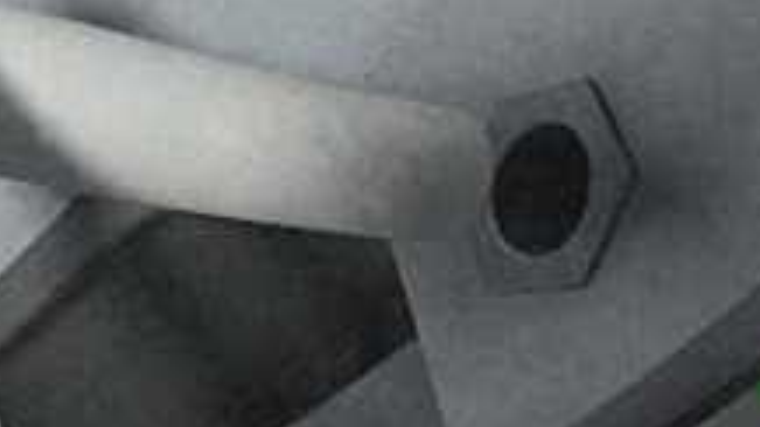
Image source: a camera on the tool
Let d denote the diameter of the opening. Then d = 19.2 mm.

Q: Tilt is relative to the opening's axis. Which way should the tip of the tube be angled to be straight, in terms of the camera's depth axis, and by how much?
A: Toward the camera, 1.8°
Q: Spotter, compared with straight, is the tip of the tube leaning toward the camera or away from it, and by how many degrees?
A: Away from the camera, 1.8°
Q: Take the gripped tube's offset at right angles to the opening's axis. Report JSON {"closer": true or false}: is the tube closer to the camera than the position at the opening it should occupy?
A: {"closer": true}
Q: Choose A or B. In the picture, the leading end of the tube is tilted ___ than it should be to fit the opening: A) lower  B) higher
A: A
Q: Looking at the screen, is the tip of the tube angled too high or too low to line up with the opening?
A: Too low
